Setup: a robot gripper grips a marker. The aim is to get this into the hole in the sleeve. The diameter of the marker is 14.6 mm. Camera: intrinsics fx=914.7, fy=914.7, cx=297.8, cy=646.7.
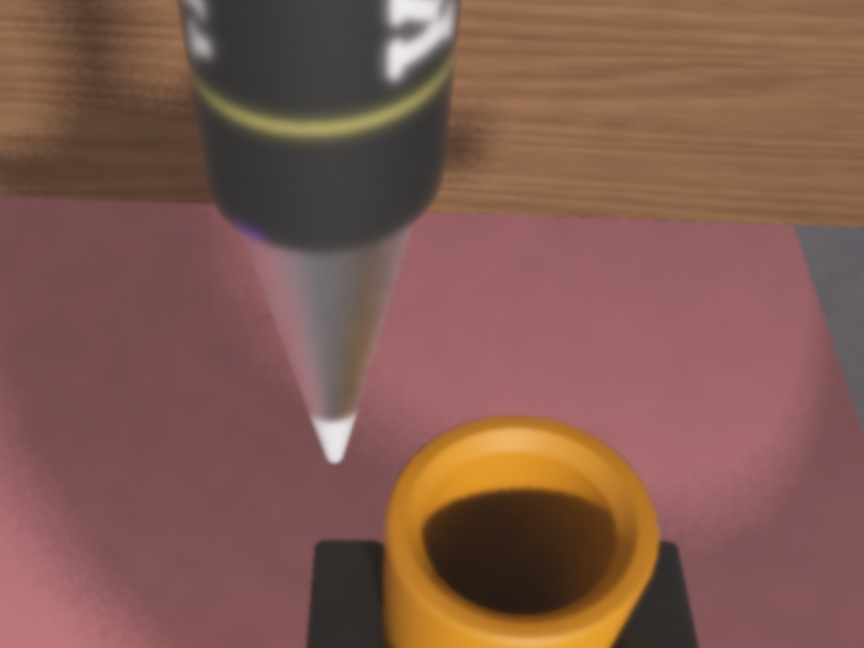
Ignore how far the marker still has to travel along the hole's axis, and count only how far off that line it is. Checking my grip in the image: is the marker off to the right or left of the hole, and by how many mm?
Left, 17.1 mm
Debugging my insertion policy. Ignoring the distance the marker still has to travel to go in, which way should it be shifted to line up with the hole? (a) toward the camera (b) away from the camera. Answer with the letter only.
a
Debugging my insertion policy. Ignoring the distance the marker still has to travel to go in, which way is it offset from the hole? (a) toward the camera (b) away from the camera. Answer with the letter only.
b
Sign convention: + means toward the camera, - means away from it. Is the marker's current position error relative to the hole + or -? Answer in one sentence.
The error is -.
